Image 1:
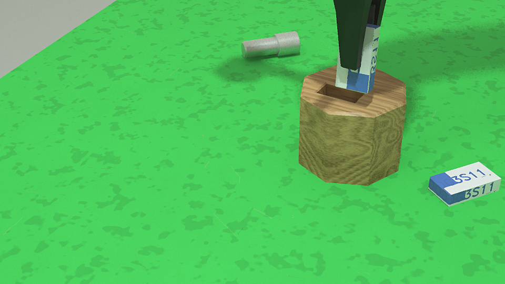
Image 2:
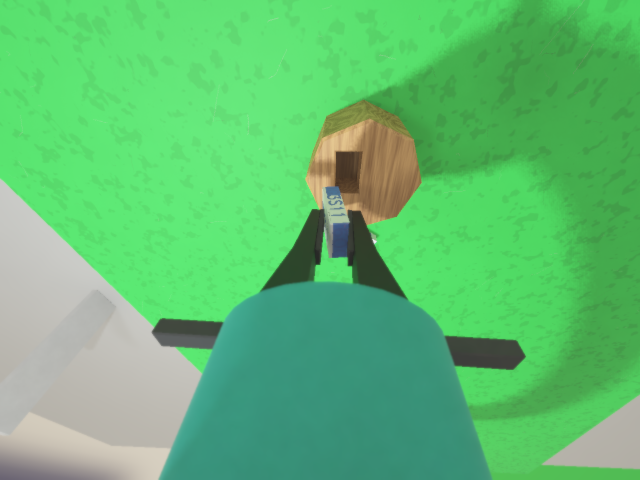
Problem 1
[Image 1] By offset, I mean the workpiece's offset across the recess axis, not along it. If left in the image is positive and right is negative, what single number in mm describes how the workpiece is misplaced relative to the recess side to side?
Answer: -8 mm
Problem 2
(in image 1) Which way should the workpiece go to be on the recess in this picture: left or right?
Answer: left
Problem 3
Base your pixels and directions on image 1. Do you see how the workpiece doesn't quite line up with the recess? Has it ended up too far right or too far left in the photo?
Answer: It's ended up too far right.
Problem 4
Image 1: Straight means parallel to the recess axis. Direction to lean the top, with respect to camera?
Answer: Toward the camera.
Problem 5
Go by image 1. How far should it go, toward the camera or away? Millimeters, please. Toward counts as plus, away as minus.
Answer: -14 mm
